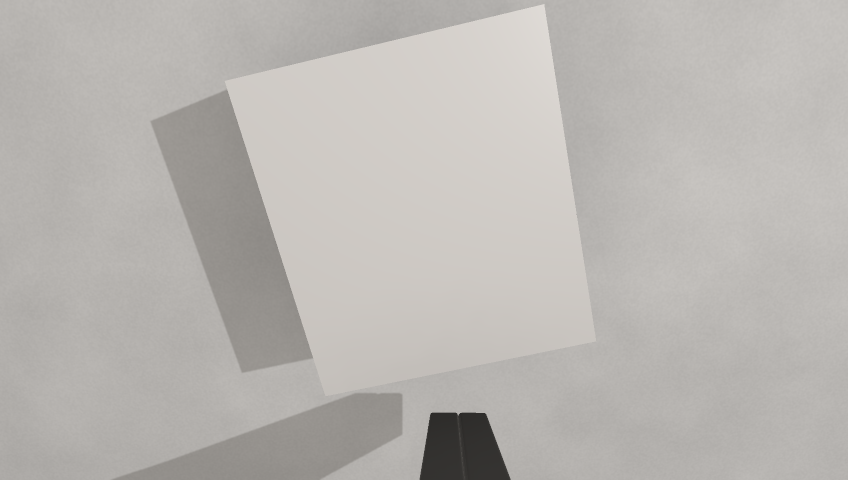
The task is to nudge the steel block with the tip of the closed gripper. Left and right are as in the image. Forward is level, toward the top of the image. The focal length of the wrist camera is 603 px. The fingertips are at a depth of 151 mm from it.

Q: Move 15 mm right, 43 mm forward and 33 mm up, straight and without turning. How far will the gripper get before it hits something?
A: All the way

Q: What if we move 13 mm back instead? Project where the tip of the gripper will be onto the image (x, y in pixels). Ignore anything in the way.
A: (456, 474)

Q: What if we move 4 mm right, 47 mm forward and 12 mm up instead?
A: (482, 277)

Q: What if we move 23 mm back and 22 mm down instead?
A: (451, 453)

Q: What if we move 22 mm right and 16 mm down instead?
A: (533, 398)

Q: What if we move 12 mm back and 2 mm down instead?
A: (455, 467)

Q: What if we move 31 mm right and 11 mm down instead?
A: (571, 407)

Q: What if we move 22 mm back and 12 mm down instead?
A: (453, 474)
